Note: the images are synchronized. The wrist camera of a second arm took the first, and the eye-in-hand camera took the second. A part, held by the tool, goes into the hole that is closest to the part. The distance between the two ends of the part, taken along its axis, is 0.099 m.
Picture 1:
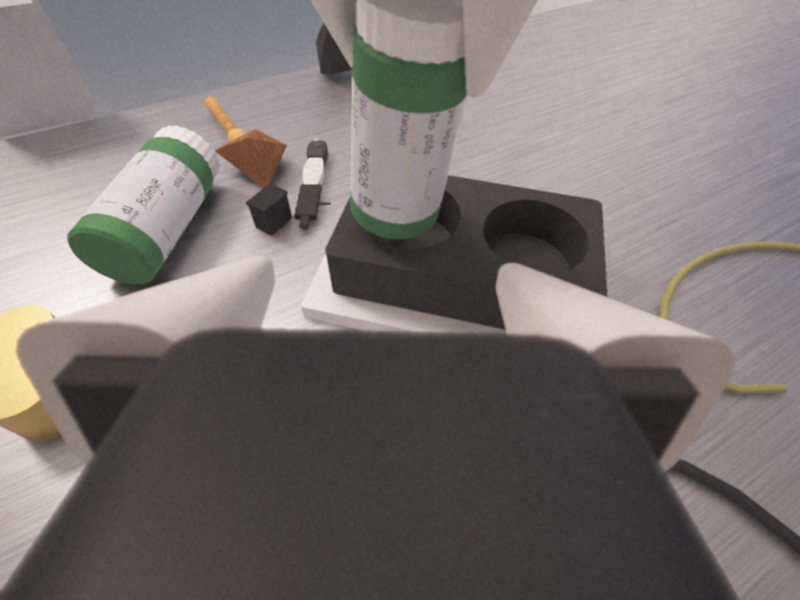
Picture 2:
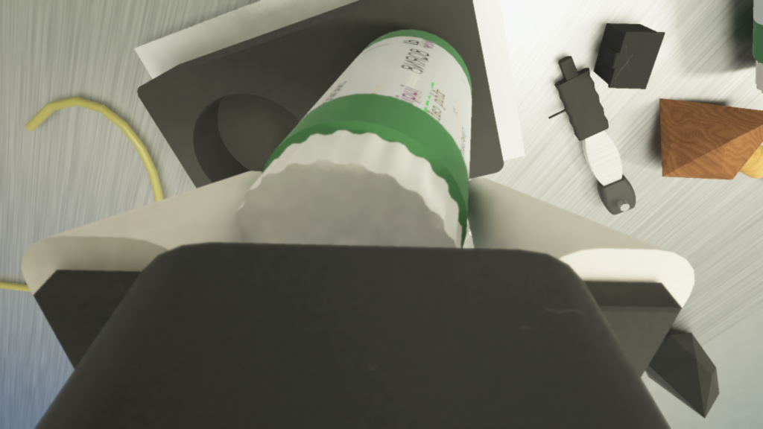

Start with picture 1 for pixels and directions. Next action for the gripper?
Tilt the part's tail end 5° to the left and 3° away from the viewer, pivoting on its leading end. Move the part 9.0 mm to the right and 8.0 mm away from the viewer. Then push it straight in.

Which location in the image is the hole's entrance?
(410, 211)

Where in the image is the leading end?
(394, 208)

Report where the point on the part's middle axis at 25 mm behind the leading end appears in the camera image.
(399, 170)

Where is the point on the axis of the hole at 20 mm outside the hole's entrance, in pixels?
(412, 182)

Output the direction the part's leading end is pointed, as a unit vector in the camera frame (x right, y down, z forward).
[-0.11, 0.55, 0.83]

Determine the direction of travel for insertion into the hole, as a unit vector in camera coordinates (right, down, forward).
[-0.02, 0.60, 0.80]

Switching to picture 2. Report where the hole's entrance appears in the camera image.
(400, 113)

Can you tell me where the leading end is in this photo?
(409, 93)

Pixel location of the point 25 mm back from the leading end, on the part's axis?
(399, 118)

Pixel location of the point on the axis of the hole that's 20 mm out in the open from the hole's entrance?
(397, 133)

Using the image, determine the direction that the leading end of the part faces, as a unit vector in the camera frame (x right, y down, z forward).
[0.18, -0.55, 0.81]

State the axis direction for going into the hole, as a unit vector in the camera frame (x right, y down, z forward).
[0.08, -0.56, 0.83]

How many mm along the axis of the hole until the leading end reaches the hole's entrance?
8.9 mm

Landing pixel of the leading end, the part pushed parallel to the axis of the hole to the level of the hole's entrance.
(410, 86)

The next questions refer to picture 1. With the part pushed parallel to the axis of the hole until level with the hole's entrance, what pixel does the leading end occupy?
(394, 221)
